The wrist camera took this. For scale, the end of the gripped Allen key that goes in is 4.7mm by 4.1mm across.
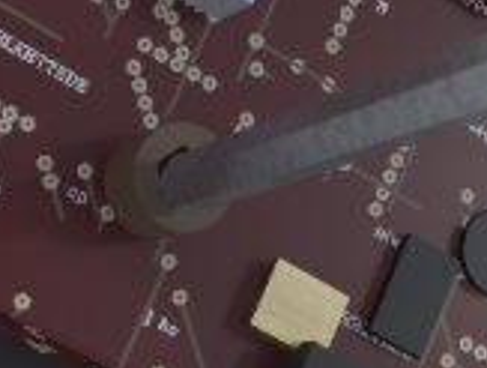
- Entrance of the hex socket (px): (185, 177)
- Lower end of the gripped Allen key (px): (183, 184)
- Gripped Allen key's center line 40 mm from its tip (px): (447, 92)
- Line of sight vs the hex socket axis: 24 deg
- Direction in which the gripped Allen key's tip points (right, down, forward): [-0.38, 0.11, 0.92]
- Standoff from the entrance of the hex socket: 1.3 mm
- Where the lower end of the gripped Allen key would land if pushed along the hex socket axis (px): (177, 186)

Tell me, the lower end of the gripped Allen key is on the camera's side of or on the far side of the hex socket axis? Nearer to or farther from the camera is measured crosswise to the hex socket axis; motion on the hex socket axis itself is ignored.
Camera's side

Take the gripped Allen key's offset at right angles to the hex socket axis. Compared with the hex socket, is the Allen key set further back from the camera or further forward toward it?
Further forward

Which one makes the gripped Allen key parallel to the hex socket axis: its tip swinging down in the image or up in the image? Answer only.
Up

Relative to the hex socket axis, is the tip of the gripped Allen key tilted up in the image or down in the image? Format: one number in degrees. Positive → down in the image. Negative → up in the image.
2

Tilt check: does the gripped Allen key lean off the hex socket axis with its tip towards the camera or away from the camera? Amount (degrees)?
Towards, 1 deg
